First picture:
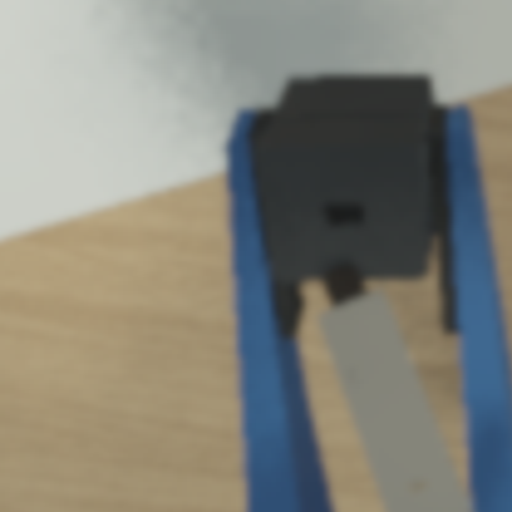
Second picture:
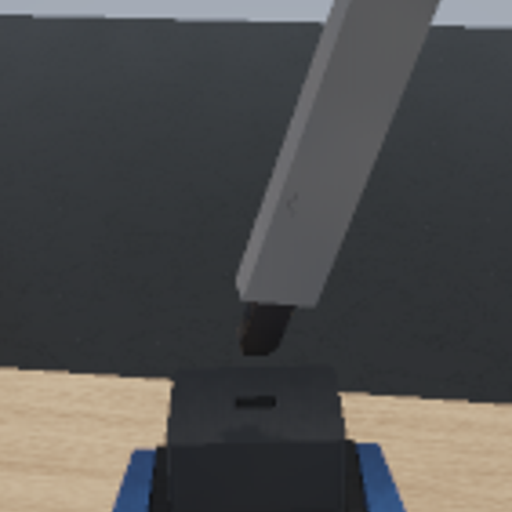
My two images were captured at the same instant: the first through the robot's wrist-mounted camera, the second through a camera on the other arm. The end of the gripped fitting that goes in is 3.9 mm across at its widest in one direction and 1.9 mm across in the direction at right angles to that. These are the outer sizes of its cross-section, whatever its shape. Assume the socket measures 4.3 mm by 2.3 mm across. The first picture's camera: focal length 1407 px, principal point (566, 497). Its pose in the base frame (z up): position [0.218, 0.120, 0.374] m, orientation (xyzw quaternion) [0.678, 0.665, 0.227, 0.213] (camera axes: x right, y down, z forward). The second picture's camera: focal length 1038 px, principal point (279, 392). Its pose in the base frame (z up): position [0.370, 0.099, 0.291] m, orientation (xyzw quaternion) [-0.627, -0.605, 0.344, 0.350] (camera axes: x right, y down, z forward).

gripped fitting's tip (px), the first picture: (338, 271)
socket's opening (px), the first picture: (344, 215)
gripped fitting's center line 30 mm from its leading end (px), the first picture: (412, 468)
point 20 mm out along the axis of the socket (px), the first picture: (321, 299)
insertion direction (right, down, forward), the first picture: [-0.02, -0.56, 0.83]
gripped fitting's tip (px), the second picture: (253, 351)
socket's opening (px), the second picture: (255, 402)
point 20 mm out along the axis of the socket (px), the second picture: (251, 211)
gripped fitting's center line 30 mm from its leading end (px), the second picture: (365, 58)
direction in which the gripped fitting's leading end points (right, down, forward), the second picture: [-0.30, 0.72, 0.63]
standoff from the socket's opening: 7.3 mm
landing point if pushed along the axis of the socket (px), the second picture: (254, 418)
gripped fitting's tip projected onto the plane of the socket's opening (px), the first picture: (346, 242)

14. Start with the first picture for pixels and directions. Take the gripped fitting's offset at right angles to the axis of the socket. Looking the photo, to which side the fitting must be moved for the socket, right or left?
Left

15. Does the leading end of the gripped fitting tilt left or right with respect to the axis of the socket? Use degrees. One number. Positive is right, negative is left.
-20.6

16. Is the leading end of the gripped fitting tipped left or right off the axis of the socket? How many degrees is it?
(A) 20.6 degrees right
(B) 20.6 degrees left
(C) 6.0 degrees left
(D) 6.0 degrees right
B

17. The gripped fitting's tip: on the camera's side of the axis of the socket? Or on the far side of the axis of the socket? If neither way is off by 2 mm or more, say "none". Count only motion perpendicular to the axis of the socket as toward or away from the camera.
far side

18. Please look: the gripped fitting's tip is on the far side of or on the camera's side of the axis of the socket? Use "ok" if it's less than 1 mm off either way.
far side

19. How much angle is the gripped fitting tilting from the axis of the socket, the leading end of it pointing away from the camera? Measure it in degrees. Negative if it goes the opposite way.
-5.7

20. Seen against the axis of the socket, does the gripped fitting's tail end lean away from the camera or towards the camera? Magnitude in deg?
away, 5.7 degrees

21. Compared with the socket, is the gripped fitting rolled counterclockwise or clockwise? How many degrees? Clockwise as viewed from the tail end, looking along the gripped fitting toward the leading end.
Can't tell exactly from this view: probably between 9.0 degrees counterclockwise and 43.0 degrees counterclockwise. I'd look again from closer, or from another side.

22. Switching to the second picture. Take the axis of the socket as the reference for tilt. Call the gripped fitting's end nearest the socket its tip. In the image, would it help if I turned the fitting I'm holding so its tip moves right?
Yes

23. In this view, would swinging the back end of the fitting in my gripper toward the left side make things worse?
No
